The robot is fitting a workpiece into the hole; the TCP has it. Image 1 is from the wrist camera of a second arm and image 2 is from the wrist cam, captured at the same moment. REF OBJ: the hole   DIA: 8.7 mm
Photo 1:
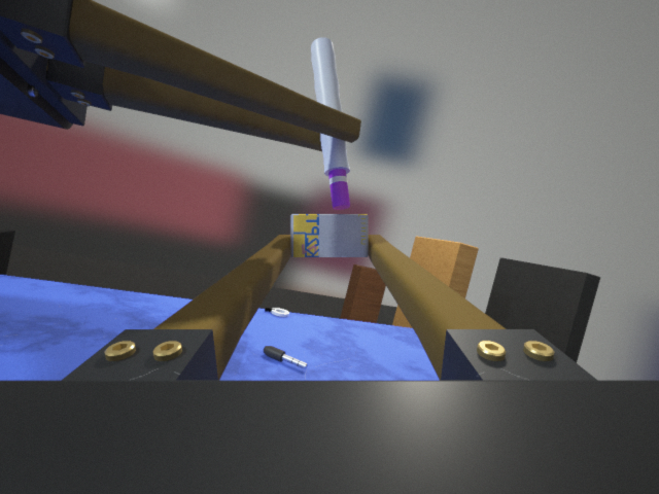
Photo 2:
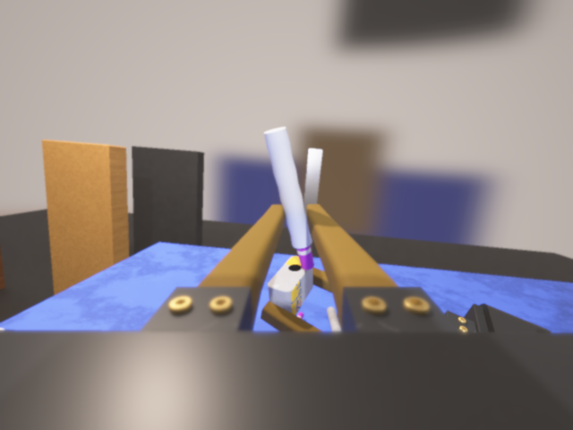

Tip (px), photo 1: (341, 207)
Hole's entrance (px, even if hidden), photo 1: (339, 215)
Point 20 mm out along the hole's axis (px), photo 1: (339, 175)
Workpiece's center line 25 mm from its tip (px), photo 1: (335, 157)
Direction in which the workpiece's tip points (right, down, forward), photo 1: [0.11, 0.98, -0.14]
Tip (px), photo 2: (307, 266)
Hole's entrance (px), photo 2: (294, 267)
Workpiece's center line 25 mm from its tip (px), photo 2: (299, 232)
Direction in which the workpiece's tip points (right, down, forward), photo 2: [0.23, 0.89, 0.40]
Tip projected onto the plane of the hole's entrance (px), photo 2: (307, 270)
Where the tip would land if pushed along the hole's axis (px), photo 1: (341, 213)

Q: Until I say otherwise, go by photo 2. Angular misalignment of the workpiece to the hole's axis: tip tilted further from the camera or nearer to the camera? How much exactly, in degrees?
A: 2° further

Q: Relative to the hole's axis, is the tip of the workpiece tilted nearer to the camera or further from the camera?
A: Further

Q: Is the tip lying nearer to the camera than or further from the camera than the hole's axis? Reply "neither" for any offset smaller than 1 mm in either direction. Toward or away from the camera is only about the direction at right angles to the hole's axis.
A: Nearer

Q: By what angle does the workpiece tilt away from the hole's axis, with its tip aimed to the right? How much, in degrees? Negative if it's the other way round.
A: 11

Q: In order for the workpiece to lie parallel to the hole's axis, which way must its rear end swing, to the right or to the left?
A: Right

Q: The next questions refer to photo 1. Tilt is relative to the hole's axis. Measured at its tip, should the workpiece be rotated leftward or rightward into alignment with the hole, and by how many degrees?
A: Leftward, 7°

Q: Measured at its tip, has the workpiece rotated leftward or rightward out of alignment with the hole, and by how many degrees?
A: Rightward, 7°

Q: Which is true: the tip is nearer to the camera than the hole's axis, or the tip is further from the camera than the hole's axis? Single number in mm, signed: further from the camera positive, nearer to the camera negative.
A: -8.9
